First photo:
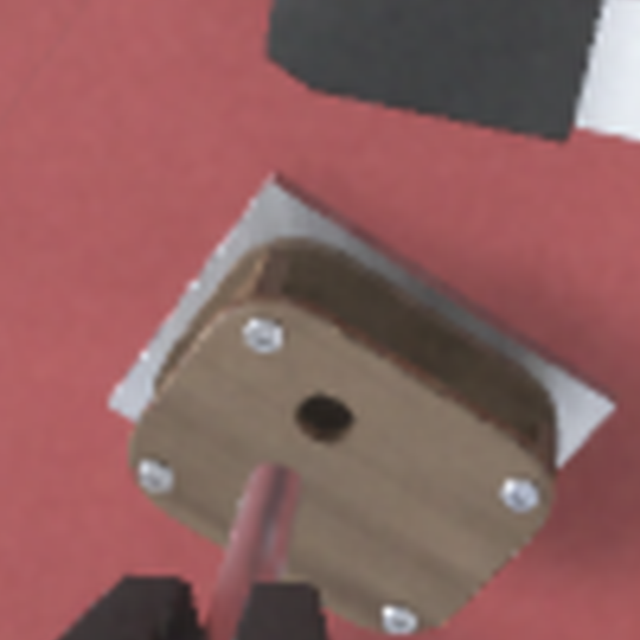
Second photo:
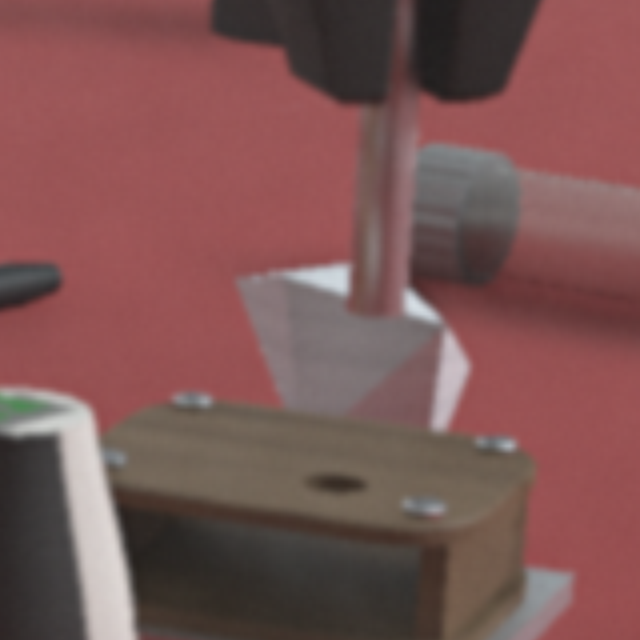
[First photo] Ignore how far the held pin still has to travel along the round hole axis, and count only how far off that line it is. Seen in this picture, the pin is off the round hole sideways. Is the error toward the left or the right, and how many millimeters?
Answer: Toward the left, 2.9 mm

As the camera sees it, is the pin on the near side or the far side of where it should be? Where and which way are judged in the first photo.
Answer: the near side

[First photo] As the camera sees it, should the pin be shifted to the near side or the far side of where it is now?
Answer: the far side

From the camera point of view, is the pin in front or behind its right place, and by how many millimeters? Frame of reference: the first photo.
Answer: In front, 5.5 mm
